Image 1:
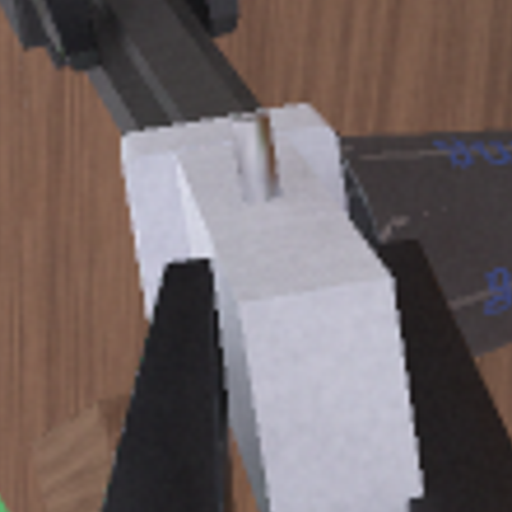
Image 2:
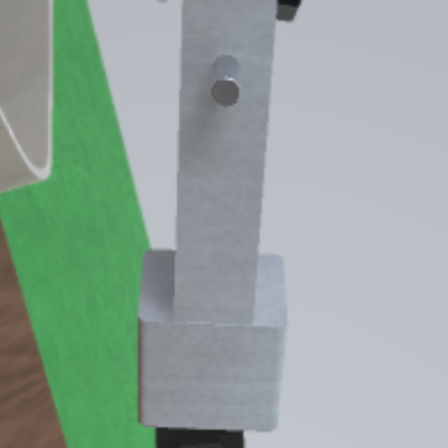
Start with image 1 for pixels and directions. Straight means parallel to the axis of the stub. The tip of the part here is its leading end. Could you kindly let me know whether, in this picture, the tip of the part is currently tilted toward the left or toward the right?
The tip is tilted toward the right.
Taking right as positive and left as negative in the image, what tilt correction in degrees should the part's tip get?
-9°
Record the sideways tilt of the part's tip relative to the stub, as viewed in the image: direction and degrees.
Right, 9°
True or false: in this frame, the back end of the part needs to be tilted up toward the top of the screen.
False
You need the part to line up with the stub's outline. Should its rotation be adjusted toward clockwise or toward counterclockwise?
It should be adjusted toward counterclockwise.
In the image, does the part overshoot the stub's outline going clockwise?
Yes.
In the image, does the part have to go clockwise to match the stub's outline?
No.
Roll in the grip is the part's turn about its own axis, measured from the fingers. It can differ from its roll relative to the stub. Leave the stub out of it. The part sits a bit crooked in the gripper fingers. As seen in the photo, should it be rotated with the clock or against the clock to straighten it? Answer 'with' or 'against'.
with
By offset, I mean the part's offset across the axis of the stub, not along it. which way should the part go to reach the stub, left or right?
right
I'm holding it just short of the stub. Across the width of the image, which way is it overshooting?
To the left.
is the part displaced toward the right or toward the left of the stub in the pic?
toward the left
